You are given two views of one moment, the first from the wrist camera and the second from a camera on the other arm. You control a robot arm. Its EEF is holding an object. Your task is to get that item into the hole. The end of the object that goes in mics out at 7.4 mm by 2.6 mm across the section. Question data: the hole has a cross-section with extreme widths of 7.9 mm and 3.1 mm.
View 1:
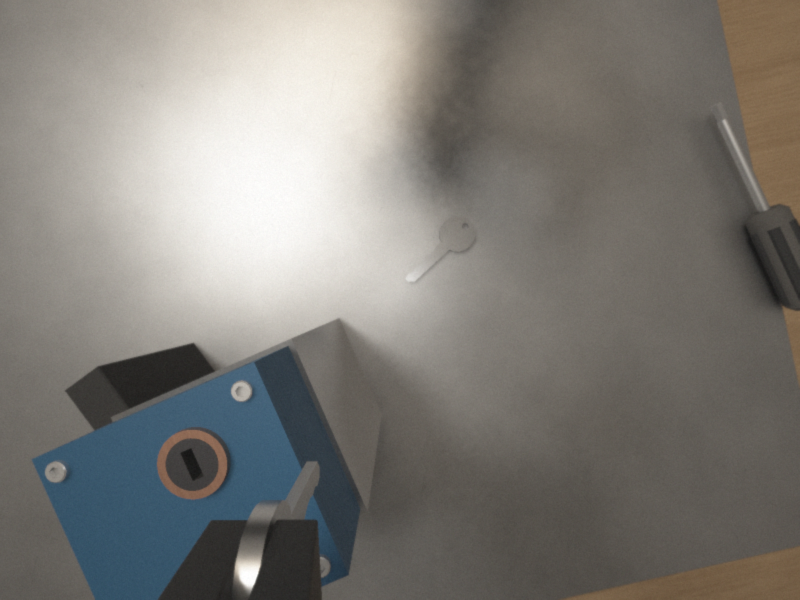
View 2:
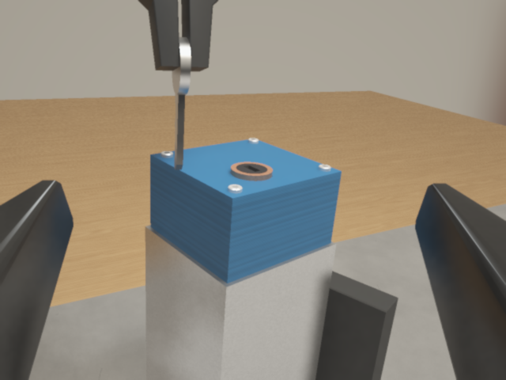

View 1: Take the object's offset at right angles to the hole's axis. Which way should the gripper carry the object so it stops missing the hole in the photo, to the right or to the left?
It should carry it to the left.
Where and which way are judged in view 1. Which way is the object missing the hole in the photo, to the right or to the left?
It's missing it to the right.
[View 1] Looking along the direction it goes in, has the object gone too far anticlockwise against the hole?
No
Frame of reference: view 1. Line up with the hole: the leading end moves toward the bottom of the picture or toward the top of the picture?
up
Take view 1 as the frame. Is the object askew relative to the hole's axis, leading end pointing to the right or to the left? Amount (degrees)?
right, 1°
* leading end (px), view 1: [314, 471]
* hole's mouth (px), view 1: [192, 464]
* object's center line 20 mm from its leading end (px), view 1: [295, 510]
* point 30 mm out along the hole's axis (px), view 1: [119, 524]
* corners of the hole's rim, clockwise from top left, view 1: [180, 452], [191, 447], [204, 476], [192, 481]
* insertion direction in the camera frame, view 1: [0.00, -0.02, 1.00]
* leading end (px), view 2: [178, 168]
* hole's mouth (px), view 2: [251, 168]
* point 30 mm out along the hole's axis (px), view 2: [257, 97]
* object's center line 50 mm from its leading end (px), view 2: [181, 39]
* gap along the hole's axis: 0.2 mm
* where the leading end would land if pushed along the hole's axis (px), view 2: [178, 169]
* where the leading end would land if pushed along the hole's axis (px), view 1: [314, 471]
